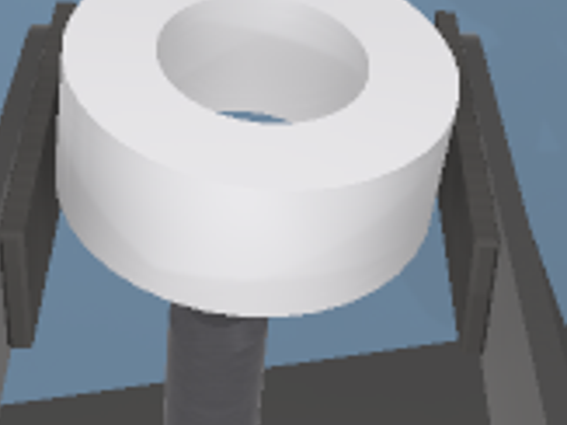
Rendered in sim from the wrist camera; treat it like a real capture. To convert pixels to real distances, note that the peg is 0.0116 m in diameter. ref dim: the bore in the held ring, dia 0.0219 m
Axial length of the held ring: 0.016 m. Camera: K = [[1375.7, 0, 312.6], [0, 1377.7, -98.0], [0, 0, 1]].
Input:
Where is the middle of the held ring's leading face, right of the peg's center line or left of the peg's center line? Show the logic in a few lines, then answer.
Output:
Leading end at (245, 175), peg at (219, 302)
Gap along the axis ≈ 19.0 mm
Pushed straight on, it lands at (235, 303)
Its miss has a component of 15.6 px right
Scale that way ≈ 8.73 px/mm
Offset = 15.6 / 8.73 = 1.8 mm
Answer: Right
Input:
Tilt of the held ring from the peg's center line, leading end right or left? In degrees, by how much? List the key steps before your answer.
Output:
Leading end at (245, 175)
10 mm back along its center line: (256, 102)
If it were straight, that would be at (251, 101)
The difference has a component of 4.7 px right
At about 9.6 px/mm, that's 4.7 / 9.6 = 0.5 mm
Its rear end leans asin(0.5 / 10) = 3° that way, so its leading end points left
Answer: Left, 3 degrees
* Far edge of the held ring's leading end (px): (253, 63)
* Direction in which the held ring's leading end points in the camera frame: [-0.14, 0.86, 0.49]
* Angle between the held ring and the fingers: 90 degrees
